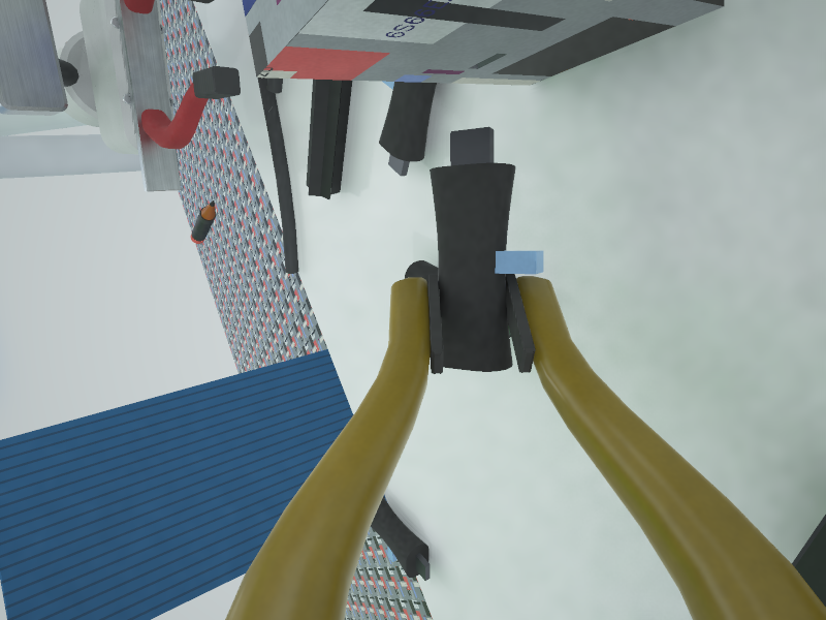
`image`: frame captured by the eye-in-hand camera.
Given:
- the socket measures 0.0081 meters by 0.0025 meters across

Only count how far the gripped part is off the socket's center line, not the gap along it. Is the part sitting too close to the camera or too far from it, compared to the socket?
Too close

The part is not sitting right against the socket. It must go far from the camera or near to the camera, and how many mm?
Far from the camera, by 1 mm.

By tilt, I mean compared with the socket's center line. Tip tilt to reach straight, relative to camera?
4° toward the camera.

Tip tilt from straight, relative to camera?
4° away from the camera.

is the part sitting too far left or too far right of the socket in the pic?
too far left

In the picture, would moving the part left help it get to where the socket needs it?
No

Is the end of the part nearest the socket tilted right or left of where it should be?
right

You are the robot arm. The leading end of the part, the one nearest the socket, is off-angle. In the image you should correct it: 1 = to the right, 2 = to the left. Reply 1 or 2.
2
